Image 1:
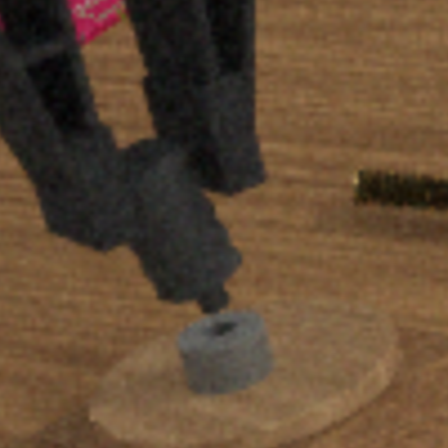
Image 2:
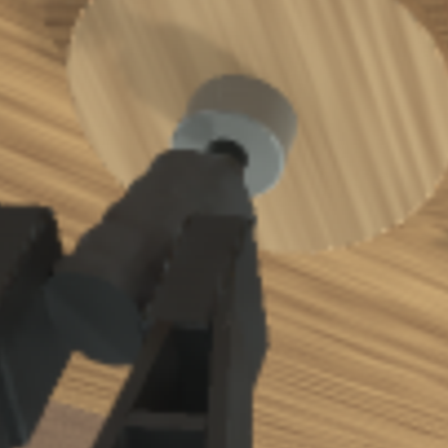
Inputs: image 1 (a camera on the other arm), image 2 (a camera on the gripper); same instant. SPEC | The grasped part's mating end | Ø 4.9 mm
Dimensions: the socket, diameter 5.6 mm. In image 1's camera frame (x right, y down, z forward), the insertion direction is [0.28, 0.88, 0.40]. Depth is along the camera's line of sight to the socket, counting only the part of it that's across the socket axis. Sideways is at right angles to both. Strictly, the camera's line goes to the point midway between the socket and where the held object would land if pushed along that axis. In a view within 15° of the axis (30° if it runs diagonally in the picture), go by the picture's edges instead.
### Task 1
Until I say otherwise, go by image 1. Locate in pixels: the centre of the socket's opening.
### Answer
(219, 329)

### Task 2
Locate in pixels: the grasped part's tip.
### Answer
(216, 305)

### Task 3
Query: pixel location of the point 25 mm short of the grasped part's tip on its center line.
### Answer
(140, 173)

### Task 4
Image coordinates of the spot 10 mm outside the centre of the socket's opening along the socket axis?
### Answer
(202, 270)

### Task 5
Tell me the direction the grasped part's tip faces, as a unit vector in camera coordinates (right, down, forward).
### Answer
[0.48, 0.75, 0.46]

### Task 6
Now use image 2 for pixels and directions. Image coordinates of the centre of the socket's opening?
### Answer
(226, 156)

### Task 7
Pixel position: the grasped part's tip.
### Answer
(227, 169)

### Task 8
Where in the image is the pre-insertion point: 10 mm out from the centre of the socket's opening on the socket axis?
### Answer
(203, 209)

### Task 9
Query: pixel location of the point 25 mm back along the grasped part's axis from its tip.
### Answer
(109, 305)

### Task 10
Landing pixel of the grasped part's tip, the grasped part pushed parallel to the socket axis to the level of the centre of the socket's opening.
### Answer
(234, 152)

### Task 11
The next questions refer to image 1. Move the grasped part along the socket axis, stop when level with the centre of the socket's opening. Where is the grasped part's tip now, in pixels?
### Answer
(222, 325)

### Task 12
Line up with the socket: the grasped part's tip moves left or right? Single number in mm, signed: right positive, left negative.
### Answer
-0.7

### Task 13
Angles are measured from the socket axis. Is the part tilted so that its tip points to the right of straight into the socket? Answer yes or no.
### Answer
yes

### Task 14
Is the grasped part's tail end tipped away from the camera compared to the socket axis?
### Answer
No

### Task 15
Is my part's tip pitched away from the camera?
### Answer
Yes.

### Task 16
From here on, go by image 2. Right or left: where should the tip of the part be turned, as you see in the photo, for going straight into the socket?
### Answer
left

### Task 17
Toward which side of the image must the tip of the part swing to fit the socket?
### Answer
Left
